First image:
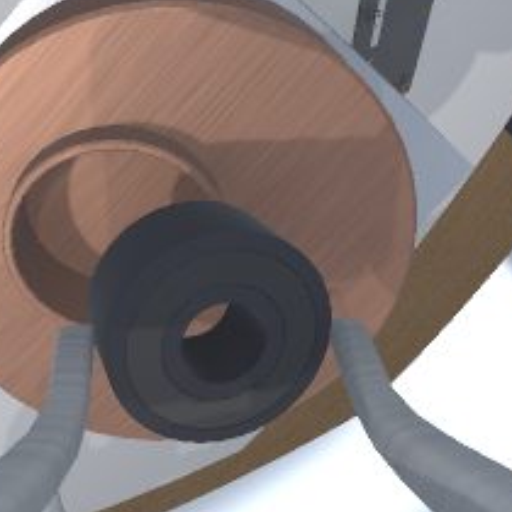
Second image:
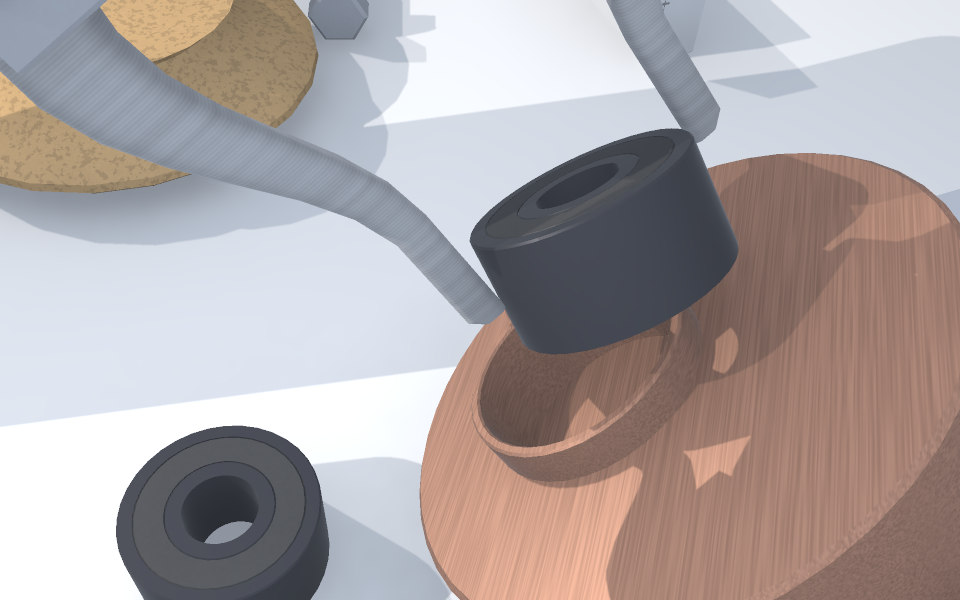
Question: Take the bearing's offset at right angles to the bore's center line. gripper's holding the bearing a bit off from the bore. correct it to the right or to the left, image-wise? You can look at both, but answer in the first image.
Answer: to the left
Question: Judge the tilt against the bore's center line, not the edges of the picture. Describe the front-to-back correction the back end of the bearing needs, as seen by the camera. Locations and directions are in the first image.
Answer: Leaning away from the camera
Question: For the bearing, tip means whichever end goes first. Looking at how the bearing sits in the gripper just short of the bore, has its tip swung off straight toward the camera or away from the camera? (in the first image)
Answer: Its tip has swung 11° away from the camera.
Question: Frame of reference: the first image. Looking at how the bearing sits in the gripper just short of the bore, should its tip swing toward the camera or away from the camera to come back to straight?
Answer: Its tip should swing 11° toward the camera.
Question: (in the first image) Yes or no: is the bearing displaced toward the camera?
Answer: No
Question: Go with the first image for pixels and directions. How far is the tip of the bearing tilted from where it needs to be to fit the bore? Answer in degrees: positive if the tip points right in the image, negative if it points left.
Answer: -13°
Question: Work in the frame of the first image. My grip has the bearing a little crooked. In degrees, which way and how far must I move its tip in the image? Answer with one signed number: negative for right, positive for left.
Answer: -13°
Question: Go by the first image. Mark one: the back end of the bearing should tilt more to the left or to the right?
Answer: left
